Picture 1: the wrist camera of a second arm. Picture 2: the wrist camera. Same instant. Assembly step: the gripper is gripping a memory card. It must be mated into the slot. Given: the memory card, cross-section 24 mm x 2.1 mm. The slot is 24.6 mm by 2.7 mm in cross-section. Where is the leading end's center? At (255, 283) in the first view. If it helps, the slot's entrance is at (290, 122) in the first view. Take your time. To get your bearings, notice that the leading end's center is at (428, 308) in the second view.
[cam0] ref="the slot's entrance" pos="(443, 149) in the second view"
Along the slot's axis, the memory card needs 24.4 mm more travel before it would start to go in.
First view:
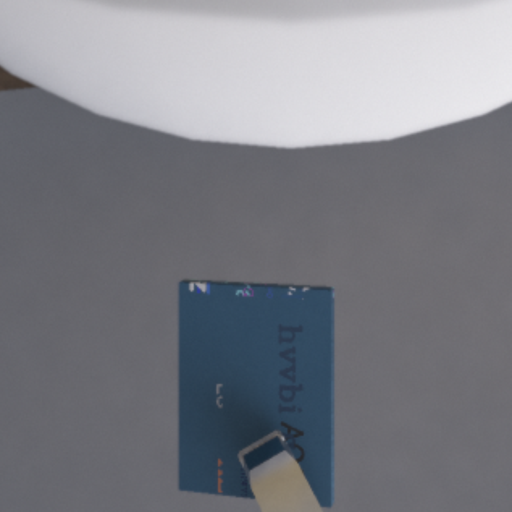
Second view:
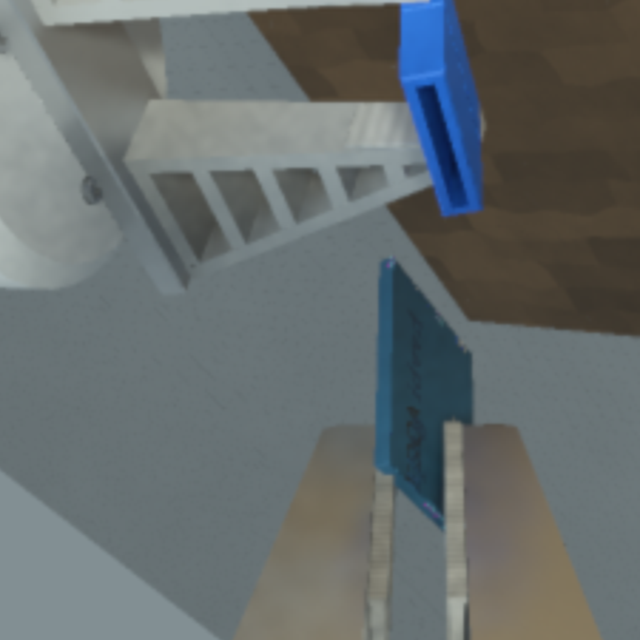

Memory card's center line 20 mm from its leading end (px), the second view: (428, 429)
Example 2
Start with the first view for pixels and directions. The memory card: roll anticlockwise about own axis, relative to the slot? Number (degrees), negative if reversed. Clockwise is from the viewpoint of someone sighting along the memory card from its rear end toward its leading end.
14
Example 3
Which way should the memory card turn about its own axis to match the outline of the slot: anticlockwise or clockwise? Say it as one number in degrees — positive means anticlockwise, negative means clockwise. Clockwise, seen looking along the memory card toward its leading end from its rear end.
-14
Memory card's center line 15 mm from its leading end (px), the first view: (255, 383)
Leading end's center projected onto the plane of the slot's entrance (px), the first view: (255, 122)
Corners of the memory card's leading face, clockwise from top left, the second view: (379, 260), (393, 255), (472, 353), (459, 357)
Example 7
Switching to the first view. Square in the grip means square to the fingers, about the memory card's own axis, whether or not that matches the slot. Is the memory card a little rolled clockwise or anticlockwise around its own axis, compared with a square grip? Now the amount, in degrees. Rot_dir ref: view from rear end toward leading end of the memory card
Anticlockwise, 26°
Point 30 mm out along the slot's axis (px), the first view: (290, 315)
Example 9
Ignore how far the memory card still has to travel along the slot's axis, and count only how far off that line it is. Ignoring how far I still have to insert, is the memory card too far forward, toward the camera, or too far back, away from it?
It's too far forward.
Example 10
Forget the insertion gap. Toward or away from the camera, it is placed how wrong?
Too much toward the camera
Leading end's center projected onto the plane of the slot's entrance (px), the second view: (427, 179)
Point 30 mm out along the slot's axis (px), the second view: (445, 313)
